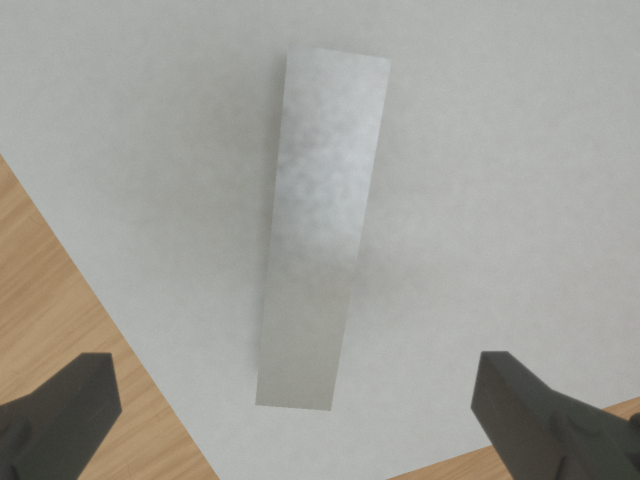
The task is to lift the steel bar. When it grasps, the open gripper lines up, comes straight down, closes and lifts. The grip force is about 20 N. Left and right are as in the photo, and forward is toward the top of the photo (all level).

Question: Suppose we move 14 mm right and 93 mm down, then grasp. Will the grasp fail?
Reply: No.
